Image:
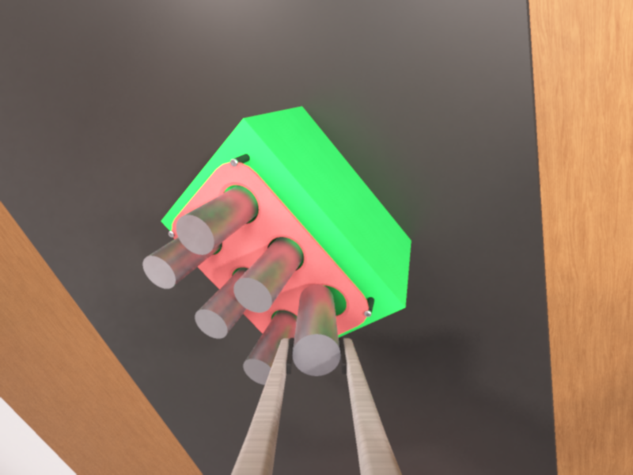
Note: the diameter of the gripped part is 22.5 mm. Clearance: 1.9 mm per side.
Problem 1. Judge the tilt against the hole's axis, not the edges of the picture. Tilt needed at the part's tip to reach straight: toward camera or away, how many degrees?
Toward, 19°
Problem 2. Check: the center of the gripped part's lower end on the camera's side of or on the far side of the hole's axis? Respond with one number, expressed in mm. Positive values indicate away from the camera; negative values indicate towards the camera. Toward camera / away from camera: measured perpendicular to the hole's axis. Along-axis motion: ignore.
-2.7
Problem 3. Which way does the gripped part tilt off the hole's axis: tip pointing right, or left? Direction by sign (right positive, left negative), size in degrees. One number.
-12
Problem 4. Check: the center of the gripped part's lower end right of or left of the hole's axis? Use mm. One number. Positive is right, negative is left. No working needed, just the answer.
-7.0
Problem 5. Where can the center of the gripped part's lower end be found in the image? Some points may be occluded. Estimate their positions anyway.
[316, 300]
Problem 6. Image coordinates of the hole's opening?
[327, 302]
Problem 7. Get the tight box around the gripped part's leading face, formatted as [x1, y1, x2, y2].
[299, 284, 333, 315]
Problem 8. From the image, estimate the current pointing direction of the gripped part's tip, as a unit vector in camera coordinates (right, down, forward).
[0.00, -0.25, 0.97]
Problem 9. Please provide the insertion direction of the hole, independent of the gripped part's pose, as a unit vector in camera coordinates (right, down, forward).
[0.31, -0.44, 0.84]
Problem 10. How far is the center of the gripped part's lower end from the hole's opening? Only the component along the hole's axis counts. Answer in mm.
5.8 mm
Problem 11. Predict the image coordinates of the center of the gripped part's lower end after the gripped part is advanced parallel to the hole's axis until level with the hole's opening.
[319, 295]
